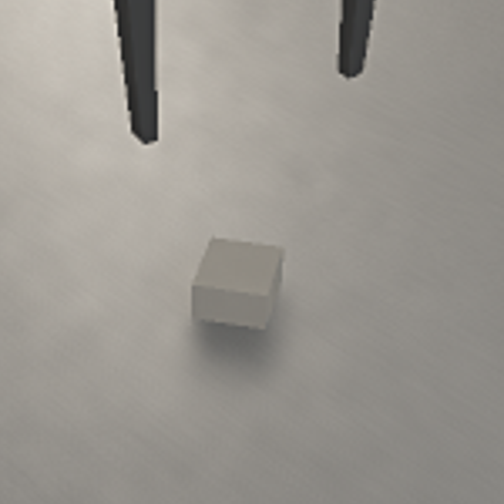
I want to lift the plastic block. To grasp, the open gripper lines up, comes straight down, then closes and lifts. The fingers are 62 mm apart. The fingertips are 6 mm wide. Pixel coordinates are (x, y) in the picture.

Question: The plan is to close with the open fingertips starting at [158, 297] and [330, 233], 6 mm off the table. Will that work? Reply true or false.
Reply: false
